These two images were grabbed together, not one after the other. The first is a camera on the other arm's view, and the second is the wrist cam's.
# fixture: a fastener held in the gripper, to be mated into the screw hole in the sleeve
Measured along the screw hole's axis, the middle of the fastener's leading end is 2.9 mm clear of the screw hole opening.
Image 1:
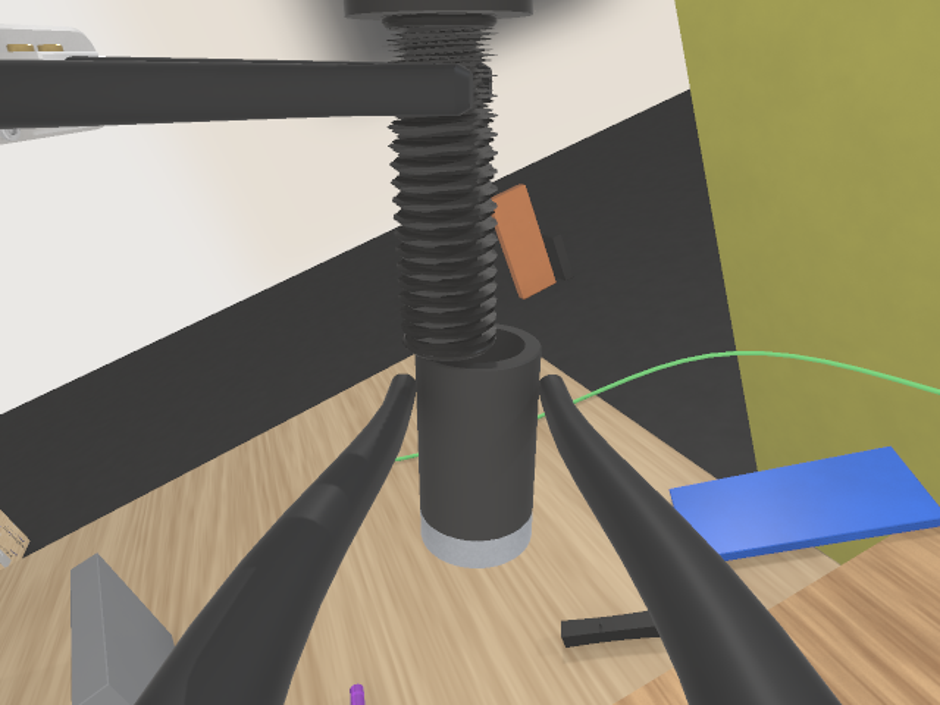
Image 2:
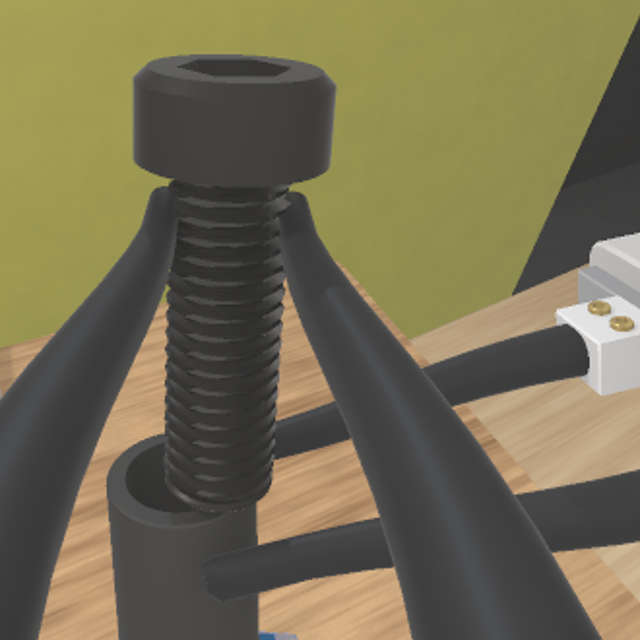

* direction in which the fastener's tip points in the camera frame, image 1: [0.01, 0.90, 0.45]
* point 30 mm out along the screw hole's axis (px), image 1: (479, 205)
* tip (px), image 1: (449, 341)
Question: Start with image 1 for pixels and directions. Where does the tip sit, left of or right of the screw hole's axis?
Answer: left
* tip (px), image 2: (218, 477)
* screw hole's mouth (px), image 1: (477, 343)
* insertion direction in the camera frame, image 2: [0.03, 0.96, 0.28]
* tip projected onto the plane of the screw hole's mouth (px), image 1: (449, 354)
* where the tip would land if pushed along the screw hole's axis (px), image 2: (218, 490)
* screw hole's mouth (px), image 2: (181, 473)
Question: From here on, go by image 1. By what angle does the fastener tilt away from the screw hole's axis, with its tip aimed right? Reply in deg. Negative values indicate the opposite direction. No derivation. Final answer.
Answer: +1
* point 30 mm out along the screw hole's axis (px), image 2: (173, 328)
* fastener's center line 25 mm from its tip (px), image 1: (445, 222)
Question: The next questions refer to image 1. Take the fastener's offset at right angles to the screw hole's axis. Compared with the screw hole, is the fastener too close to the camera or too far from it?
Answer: Too close
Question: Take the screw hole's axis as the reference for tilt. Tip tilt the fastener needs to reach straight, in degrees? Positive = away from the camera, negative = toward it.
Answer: -4°
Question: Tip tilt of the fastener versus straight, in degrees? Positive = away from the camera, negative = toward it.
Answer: +4°
